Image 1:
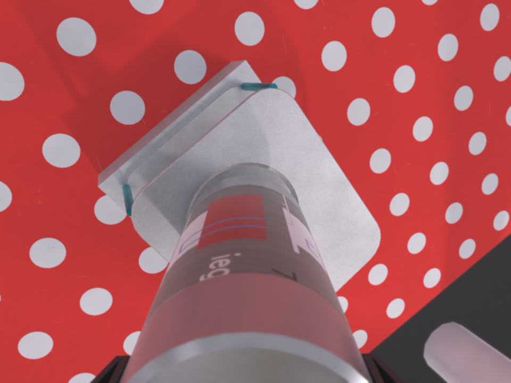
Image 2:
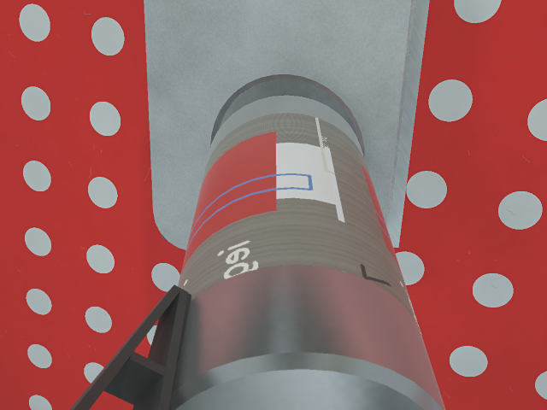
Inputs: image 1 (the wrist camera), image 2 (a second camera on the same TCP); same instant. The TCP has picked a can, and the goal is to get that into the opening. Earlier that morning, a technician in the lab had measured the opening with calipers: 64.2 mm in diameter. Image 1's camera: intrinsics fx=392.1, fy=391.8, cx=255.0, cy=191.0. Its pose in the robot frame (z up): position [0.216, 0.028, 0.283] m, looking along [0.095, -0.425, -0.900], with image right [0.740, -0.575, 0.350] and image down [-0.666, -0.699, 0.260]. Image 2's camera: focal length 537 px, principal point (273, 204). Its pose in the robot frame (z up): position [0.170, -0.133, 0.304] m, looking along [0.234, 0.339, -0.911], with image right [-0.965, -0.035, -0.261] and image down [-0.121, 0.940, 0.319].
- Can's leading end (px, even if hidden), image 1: (246, 231)
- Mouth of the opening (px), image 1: (245, 221)
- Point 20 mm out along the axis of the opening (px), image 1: (258, 234)
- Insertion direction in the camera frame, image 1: [-0.35, -0.26, 0.90]
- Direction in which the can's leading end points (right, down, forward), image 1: [-0.02, -0.28, 0.96]
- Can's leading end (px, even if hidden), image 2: (285, 167)
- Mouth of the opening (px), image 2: (284, 155)
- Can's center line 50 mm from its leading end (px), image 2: (287, 237)
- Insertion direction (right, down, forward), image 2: [0.26, -0.32, 0.91]
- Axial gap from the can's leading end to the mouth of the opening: 12.3 mm
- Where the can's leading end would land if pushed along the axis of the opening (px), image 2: (292, 159)
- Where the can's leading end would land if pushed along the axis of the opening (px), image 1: (239, 223)
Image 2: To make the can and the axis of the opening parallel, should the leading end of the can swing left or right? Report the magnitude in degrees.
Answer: Right, 15°
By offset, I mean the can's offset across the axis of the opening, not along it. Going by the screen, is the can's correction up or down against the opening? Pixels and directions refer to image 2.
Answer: The correction is up on the screen.
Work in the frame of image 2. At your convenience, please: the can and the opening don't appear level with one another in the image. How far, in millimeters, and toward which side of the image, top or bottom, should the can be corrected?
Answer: Toward the top, 1.8 mm
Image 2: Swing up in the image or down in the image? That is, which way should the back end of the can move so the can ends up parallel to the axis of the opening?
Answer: Up
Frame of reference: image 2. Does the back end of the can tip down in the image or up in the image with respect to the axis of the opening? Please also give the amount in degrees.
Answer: Down, 12°
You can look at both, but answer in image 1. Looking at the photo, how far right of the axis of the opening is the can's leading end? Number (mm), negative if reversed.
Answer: -3.6
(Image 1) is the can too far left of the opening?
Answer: yes
